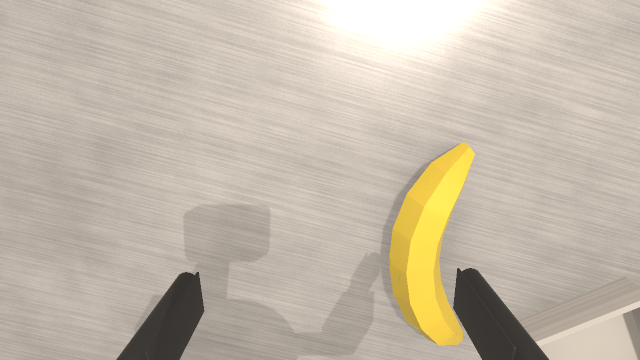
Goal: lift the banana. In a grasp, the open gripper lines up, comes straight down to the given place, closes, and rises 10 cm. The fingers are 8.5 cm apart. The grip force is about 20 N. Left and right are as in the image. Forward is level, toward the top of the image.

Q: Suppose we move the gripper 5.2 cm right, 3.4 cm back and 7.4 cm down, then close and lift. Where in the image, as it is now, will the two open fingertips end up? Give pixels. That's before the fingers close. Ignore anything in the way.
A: (341, 265) and (490, 262)

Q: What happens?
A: It's held firmly, and lifts cleanly.
